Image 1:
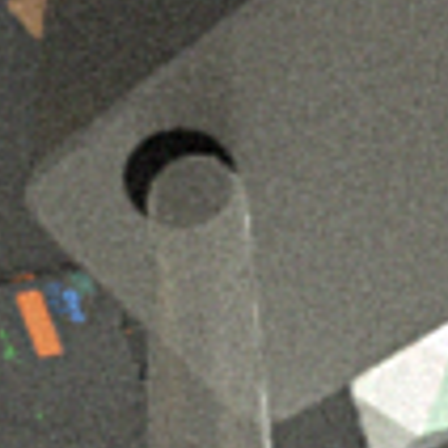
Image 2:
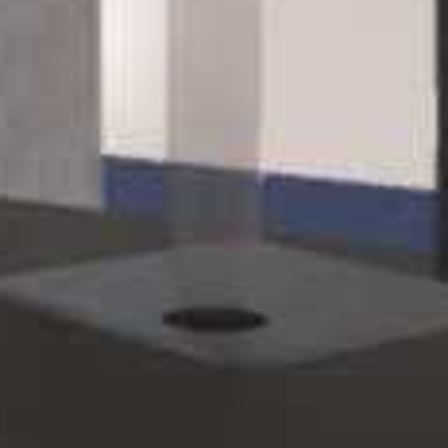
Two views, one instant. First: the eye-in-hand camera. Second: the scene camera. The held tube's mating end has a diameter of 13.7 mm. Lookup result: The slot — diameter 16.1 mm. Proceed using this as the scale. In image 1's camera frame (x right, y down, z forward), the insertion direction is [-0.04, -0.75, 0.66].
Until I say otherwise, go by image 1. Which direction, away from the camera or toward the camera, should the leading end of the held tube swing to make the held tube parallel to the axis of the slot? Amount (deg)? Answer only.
0 degrees

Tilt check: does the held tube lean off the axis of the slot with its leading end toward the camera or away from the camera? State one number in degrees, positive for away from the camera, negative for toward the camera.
0

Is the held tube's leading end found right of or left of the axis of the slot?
right
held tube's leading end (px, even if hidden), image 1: [195, 180]
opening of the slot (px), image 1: [179, 179]
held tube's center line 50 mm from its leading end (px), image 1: [208, 422]
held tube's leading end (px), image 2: [213, 312]
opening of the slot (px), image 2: [214, 319]
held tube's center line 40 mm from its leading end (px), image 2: [213, 47]
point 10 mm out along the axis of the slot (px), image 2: [215, 253]
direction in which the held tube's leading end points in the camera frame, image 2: [0.01, 1.00, 0.08]
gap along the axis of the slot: 0.5 mm
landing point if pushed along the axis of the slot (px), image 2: [213, 316]
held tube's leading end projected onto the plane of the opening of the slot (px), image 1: [195, 178]

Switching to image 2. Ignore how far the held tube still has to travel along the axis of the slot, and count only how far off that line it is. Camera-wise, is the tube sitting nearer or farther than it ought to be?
farther
